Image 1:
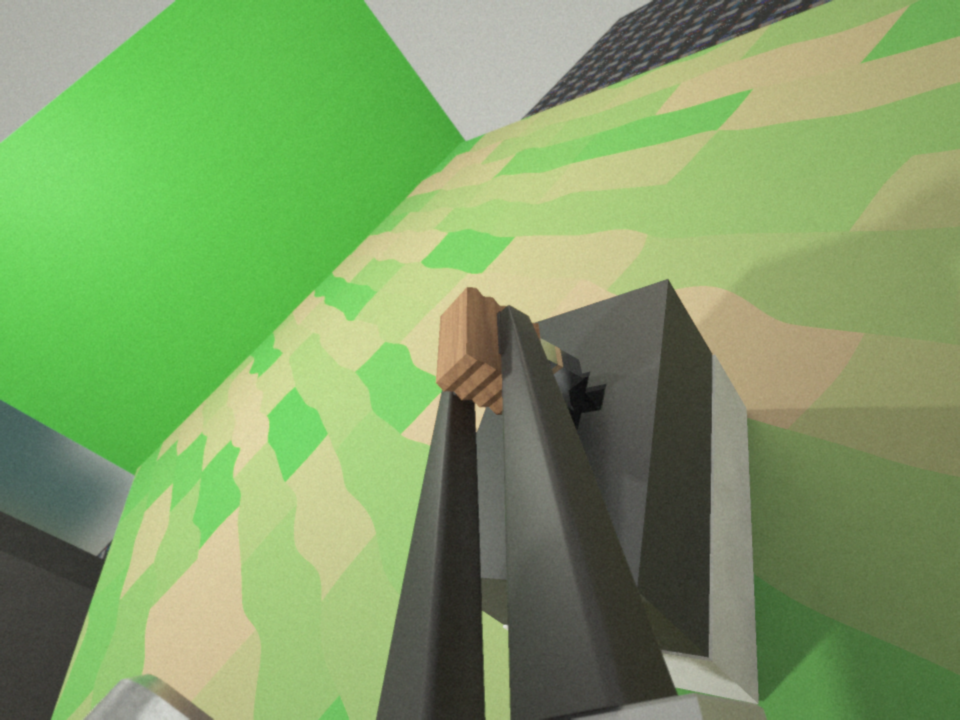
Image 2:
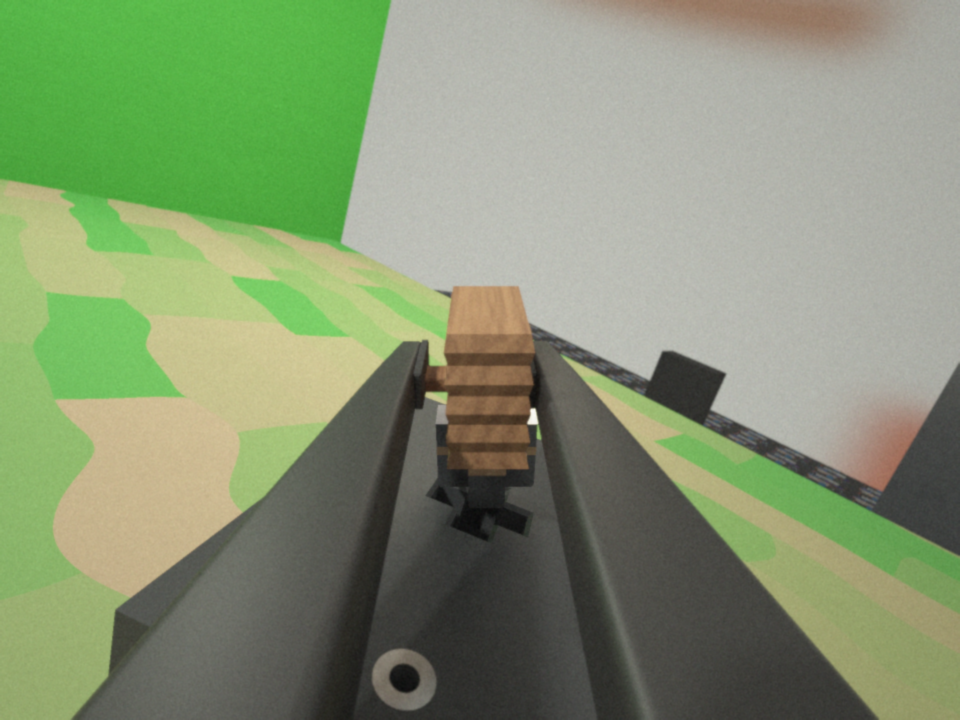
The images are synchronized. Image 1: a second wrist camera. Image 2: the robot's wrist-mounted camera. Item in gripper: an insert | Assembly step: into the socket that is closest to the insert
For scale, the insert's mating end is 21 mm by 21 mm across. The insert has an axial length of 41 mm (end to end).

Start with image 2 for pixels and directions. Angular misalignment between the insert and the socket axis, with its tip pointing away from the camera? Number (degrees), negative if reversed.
12

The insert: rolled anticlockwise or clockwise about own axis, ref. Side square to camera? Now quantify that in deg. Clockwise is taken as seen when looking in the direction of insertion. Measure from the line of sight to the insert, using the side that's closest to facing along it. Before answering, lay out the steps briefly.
Across its tip, its midline runs from (441, 476) to (529, 476)
Square to the camera, that would run from (441, 476) to (529, 477)
So it's rolled about 2° anticlockwise
Answer: Anticlockwise, 2°

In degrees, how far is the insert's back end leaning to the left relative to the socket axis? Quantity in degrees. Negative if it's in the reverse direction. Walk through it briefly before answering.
Tip at (485, 476)
30 mm back along its center line: (486, 356)
If it were straight, that would be at (526, 354)
The difference has a component of 35.5 px to the left
At about 4.88 px/mm, that's 35.5 / 4.88 = 7.3 mm
Its back end leans asin(7.3 / 30) = 14° that way, so its tip points to the right
Answer: 14

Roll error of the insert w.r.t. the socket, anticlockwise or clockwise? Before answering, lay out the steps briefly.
Across its tip, its midline runs from (441, 476) to (529, 476)
Matched to the socket, that would run from (443, 469) to (529, 484)
So it's rolled about 15° anticlockwise
Answer: Anticlockwise

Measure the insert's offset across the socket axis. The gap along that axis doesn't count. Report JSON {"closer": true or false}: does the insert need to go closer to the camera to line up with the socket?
{"closer": true}

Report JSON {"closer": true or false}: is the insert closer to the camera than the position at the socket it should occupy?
{"closer": false}

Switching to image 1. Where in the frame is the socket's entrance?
(570, 403)

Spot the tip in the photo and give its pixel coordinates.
(558, 387)

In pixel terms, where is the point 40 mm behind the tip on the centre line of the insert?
(453, 333)

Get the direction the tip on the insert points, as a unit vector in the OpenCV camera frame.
[0.81, 0.41, 0.43]

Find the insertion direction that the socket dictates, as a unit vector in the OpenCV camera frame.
[0.60, 0.64, 0.47]

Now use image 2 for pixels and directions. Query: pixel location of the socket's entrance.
(480, 504)

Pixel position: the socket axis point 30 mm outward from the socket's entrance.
(521, 384)

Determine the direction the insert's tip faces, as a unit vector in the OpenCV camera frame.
[0.00, 0.91, 0.42]

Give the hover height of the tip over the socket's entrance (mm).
5.8 mm

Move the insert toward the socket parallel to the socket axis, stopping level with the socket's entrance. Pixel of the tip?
(478, 498)

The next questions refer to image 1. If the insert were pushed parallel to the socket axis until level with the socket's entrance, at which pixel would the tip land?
(568, 398)
